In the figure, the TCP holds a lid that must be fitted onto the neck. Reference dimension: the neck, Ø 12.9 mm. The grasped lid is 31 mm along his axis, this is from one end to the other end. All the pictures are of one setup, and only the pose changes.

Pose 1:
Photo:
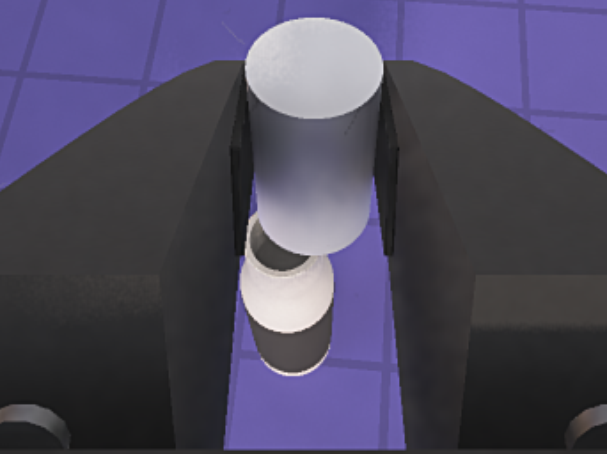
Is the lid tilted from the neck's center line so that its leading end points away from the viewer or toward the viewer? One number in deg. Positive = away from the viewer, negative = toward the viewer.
-12
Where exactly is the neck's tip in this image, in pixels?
(282, 238)

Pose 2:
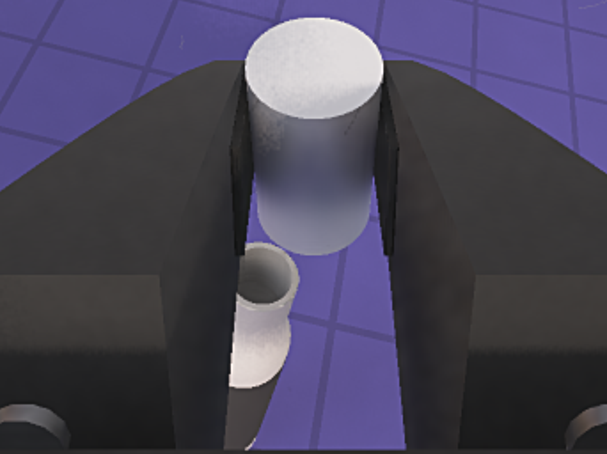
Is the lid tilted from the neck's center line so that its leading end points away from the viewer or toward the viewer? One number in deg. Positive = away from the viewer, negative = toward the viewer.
3
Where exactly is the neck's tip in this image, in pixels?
(261, 275)

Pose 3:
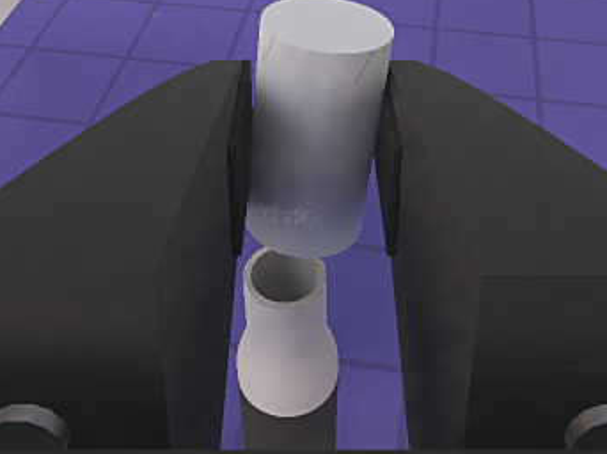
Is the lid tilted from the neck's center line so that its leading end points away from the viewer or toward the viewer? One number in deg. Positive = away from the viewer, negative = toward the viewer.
-10
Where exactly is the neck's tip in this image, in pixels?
(284, 274)

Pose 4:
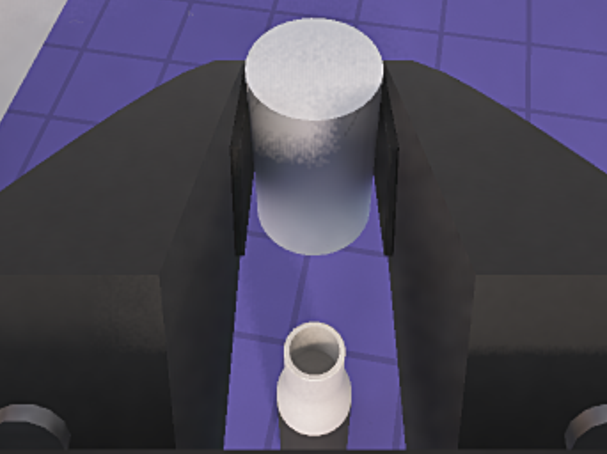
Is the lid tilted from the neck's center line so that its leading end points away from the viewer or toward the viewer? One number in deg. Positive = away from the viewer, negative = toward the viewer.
0
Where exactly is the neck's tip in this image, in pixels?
(314, 350)

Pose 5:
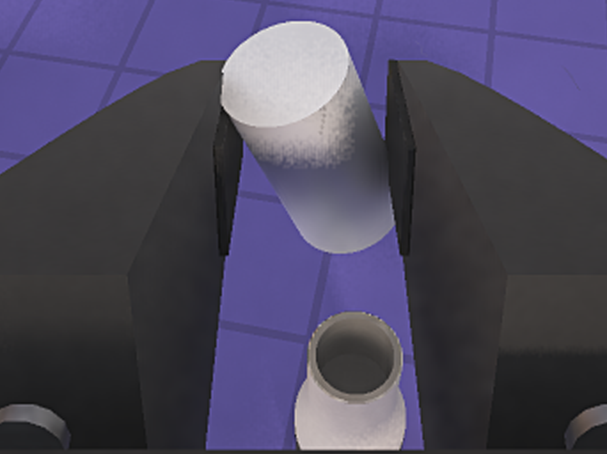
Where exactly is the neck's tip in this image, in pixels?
(355, 355)

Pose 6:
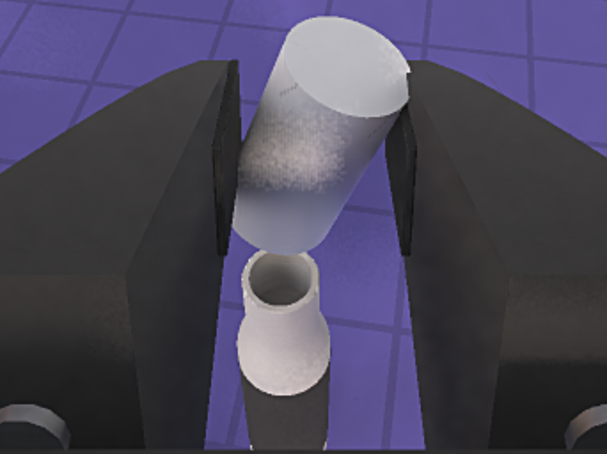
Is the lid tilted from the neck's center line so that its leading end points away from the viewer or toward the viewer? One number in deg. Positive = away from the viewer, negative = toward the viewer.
1
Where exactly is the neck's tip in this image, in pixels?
(280, 277)

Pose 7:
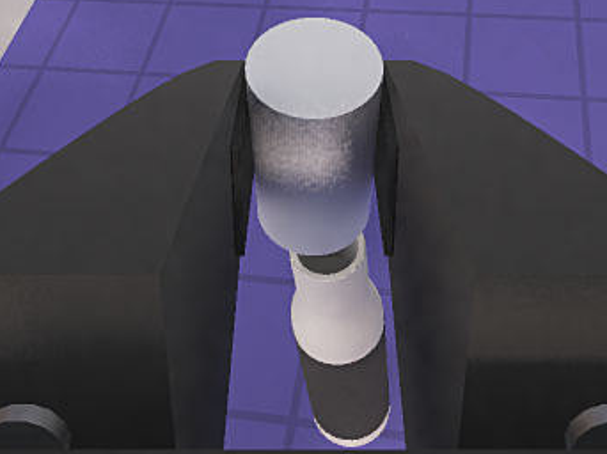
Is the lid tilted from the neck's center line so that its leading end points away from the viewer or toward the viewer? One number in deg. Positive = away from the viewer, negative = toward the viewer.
2
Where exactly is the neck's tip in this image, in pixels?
(327, 246)

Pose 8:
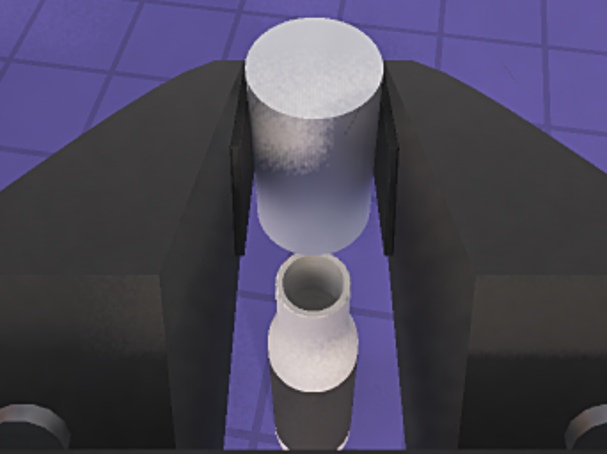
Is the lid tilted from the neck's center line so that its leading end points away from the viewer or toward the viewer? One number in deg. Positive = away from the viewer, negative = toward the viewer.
0
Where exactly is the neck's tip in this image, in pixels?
(313, 282)
